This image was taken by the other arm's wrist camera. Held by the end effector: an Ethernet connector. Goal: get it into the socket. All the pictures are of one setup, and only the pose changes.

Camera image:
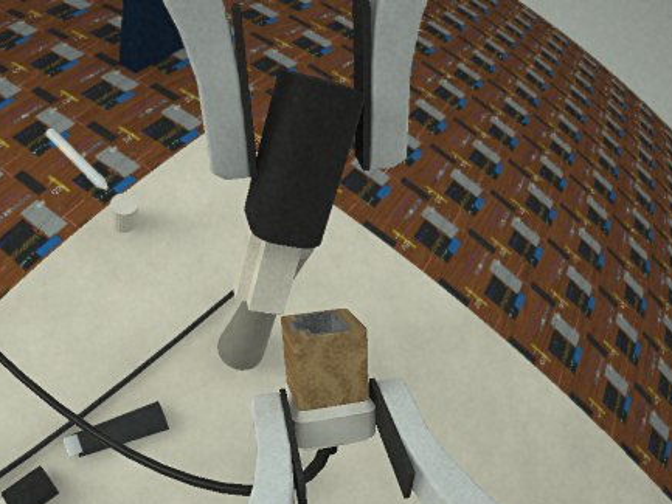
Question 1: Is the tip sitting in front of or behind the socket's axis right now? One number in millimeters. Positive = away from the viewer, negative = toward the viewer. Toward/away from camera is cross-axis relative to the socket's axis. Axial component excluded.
-6.8
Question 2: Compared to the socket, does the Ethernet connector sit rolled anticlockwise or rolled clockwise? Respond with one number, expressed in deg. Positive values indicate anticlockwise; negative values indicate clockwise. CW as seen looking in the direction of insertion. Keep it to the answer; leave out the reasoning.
1
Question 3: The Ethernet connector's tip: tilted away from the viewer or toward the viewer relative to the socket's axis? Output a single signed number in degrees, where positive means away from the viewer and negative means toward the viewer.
12

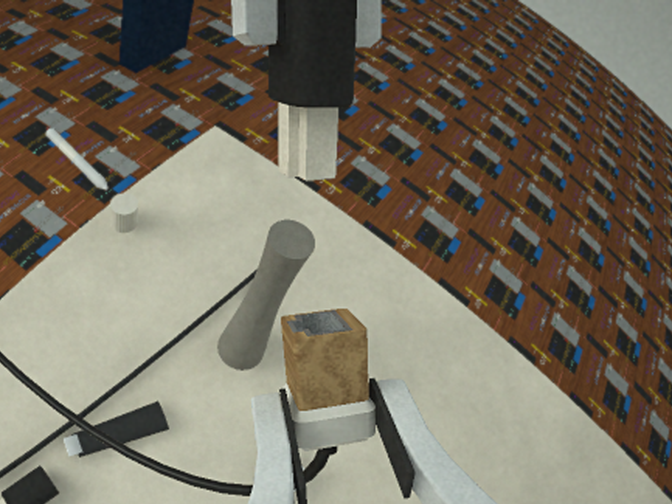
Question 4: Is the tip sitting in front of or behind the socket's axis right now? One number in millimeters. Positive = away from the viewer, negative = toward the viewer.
4.5
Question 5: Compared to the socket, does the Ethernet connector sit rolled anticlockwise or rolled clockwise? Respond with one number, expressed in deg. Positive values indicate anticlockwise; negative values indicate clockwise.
13
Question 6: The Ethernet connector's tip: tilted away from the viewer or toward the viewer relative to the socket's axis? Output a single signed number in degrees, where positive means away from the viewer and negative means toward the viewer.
13

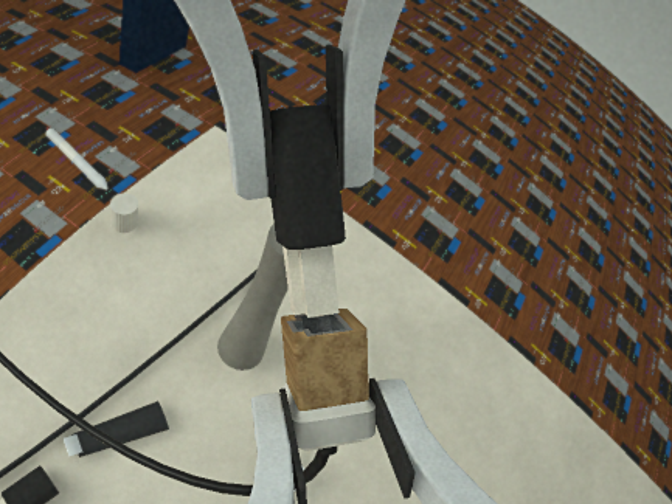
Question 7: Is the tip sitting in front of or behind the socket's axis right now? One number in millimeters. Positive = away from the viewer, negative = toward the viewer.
4.1
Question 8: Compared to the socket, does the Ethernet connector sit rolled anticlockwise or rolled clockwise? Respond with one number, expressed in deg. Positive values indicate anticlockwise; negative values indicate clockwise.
0
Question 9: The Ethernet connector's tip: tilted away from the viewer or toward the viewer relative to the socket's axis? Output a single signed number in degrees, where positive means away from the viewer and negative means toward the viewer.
-1

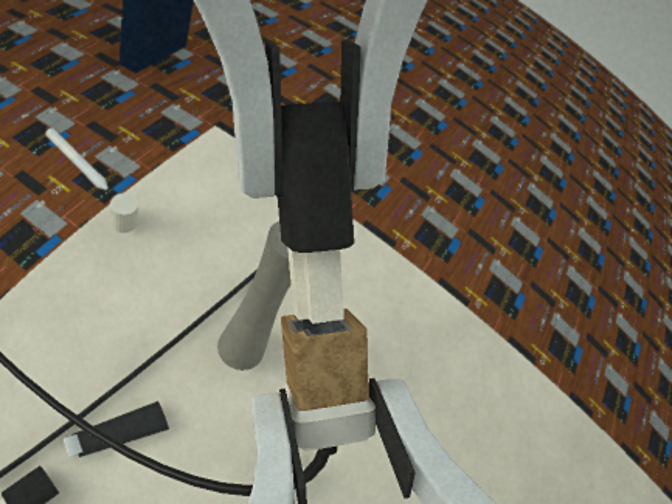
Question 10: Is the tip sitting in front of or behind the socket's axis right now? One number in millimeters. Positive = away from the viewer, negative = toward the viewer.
0.0
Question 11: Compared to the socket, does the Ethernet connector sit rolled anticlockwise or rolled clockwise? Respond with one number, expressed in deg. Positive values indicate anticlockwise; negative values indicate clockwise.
0
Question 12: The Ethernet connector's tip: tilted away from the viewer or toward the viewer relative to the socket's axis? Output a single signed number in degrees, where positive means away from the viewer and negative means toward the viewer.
0

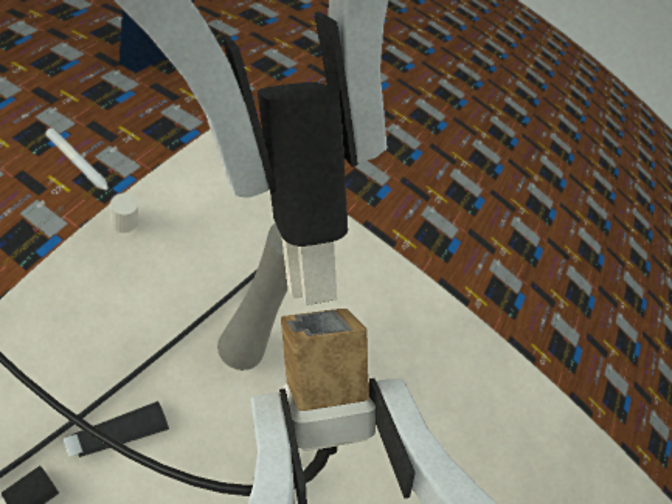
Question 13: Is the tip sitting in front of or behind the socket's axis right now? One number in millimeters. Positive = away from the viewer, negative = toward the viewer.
4.0
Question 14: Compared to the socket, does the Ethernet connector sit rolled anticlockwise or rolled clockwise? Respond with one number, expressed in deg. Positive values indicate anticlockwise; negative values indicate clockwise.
0
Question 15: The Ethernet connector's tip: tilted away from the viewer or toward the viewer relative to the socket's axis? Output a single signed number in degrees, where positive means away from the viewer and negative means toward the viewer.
17

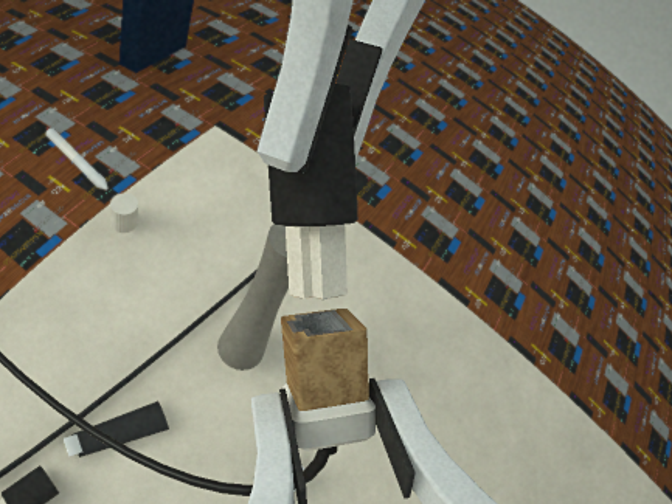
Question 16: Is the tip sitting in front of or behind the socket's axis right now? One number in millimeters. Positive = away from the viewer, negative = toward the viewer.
2.1
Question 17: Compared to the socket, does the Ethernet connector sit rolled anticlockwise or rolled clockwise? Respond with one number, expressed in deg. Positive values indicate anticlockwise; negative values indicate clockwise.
25
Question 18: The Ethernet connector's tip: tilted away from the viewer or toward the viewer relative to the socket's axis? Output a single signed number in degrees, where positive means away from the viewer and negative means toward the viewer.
-3

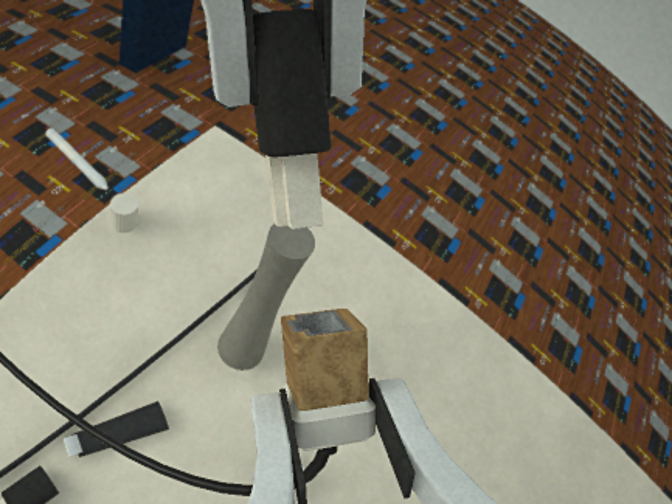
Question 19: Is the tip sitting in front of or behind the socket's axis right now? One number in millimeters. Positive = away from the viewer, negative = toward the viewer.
4.4
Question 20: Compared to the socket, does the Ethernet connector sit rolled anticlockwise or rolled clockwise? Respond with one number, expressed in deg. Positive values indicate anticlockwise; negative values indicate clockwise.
0
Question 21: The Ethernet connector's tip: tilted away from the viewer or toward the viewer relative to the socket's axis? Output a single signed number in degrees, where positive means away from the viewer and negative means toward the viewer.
6

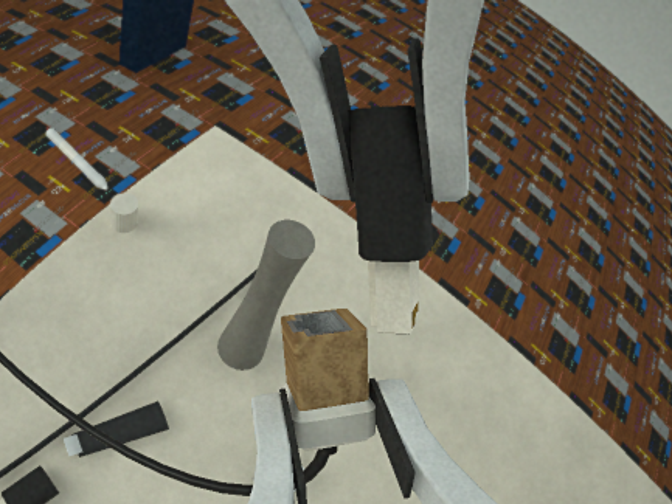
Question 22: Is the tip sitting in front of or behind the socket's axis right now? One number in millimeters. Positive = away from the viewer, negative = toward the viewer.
-3.2
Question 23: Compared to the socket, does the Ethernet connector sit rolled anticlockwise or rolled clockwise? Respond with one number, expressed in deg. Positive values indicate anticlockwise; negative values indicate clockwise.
-33
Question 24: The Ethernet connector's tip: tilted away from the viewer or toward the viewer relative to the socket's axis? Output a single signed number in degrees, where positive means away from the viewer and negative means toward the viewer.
1
